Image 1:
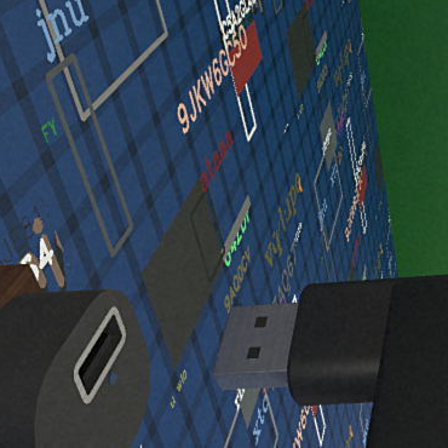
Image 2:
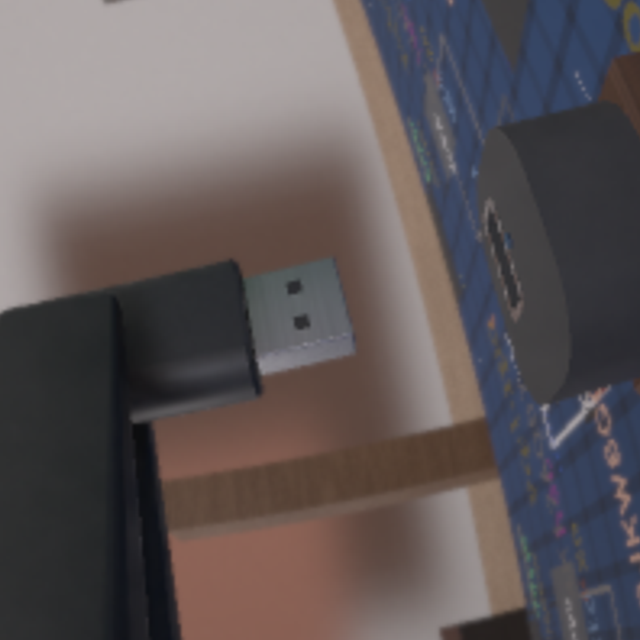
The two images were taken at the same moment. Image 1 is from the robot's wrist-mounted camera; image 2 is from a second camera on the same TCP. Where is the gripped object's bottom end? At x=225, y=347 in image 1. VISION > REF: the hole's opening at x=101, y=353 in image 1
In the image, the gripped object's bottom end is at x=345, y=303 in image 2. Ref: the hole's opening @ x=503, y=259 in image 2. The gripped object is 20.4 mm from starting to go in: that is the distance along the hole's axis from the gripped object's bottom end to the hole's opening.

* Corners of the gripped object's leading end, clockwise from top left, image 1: x=230, y=306, x=239, y=322, x=221, y=391, x=211, y=375
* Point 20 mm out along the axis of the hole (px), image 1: x=225, y=347
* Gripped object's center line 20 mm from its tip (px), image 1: x=353, y=339
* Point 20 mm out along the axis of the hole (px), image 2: x=347, y=295
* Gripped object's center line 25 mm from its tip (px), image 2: x=148, y=348
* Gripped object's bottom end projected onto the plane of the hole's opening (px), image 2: x=503, y=266
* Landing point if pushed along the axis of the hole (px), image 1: x=97, y=353
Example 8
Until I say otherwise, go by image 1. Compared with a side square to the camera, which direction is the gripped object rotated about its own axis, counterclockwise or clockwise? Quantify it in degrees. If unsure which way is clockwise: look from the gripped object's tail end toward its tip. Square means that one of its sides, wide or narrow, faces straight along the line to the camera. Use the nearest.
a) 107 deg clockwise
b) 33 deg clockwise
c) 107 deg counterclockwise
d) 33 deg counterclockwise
b
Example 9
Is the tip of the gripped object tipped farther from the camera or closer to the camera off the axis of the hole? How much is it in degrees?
Farther, 2 deg
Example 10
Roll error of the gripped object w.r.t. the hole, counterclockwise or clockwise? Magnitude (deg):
Counterclockwise, 14 deg
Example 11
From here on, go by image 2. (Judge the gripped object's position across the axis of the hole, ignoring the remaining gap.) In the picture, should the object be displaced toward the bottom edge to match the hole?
No
